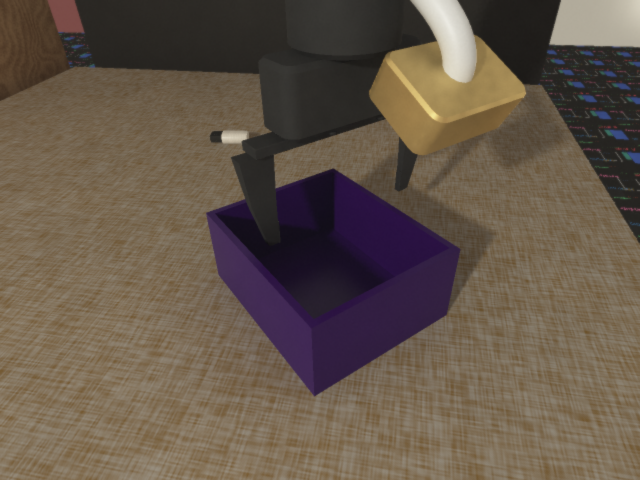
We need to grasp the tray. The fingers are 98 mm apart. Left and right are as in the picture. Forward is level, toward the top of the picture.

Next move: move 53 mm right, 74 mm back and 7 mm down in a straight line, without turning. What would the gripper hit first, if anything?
The tray
